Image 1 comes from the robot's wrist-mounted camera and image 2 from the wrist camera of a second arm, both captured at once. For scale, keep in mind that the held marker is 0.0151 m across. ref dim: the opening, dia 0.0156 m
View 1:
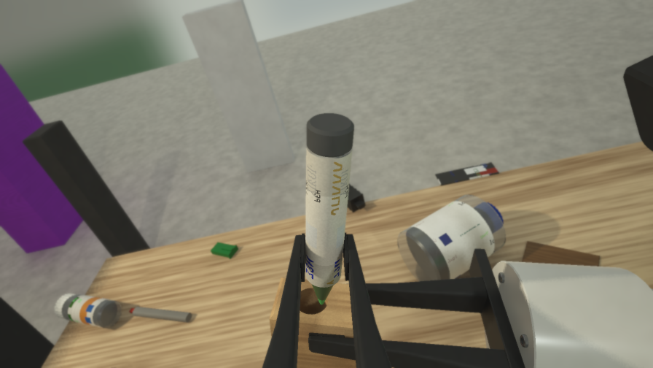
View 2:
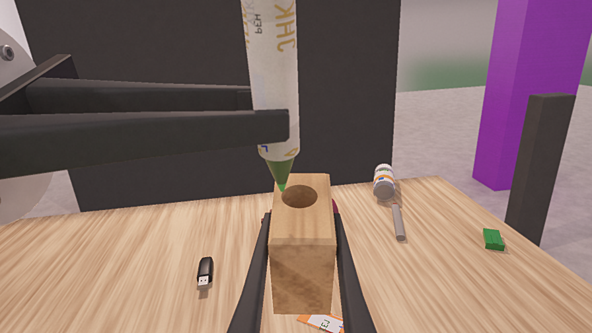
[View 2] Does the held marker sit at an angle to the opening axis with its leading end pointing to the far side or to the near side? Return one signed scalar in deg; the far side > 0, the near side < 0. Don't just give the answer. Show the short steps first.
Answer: If it were straight, the held marker would be seen about 51° from end-on
It's seen about 49° from end-on
Its back end leans 51 - 49 = 2° to the near side, so its leading end points to the far side
So: +2
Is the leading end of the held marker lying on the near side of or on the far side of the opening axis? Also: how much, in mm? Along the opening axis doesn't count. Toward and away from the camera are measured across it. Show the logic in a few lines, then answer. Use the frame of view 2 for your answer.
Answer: View 2: leading end at (282, 190), opening at (299, 196)
View 1: leading end at (321, 303), opening at (311, 300)
Let g be the gap along the axis, d the offset away from view 2's camera, and s the offset to the right in view 2
s ≈ -7.1 mm
In view 2 it looks 2.1 mm out along the axis: 0.76 g + 0.64 d + 0.02 s = 2.1
In view 1 it looks 4.5 mm across the axis (right is positive): -0.99 d + 0.12 s = 4.5
Solving: g = 7.5 mm, d = -5.4 mm
So: Near side, 5.4 mm
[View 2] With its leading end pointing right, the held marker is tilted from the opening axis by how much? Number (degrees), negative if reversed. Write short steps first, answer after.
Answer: Leading end at (282, 190)
50 mm back along its center line: (273, 69)
If it were straight, that would be at (277, 67)
The difference has a component of 3.8 px left
At about 3.18 px/mm, that's 3.8 / 3.18 = 1.2 mm
Its back end leans asin(1.2 / 50) = 1° that way, so its leading end points right
So: +1
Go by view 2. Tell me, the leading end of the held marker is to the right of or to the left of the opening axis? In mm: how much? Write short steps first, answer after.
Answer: Leading end at (282, 190), opening at (299, 196)
Gap along the axis ≈ 7.5 mm
Pushed straight in, it lands at (282, 204)
Its miss has a component of 16.9 px left
Scale that way ≈ 2.38 px/mm
Offset = 16.9 / 2.38 = 7.1 mm
So: Left, 7.1 mm
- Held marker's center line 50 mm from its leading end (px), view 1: (325, 218)
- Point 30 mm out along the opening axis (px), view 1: (310, 255)
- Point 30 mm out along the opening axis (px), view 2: (299, 134)
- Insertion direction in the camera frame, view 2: [0.01, 0.82, 0.57]
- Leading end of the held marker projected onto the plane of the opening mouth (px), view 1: (321, 313)
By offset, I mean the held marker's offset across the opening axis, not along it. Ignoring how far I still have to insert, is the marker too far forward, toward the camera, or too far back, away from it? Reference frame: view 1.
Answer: It's too far forward.
